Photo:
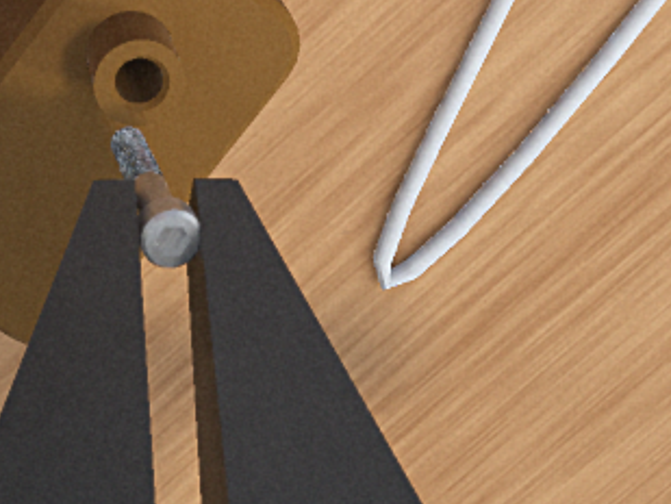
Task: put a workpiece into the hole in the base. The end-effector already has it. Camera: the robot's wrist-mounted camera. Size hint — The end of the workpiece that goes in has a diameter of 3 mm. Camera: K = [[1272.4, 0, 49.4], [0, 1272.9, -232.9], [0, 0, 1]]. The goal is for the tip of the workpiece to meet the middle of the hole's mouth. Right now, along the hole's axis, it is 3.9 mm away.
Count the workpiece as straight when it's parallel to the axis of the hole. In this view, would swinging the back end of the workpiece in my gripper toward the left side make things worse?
No

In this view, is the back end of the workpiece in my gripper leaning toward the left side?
No

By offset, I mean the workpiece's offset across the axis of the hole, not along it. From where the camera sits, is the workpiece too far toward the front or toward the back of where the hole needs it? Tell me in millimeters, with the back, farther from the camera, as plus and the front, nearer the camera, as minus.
+3 mm

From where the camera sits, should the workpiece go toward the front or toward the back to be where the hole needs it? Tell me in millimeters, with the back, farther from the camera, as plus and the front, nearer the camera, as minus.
-3 mm
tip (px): (127, 142)
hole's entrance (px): (139, 83)
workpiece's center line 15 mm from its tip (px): (168, 233)
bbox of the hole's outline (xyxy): [115, 60, 164, 106]
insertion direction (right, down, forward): [-0.07, -0.20, 0.98]
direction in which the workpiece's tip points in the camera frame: [-0.15, -0.16, 0.98]
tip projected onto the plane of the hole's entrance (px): (121, 121)
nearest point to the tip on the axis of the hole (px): (146, 103)
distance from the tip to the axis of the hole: 4 mm
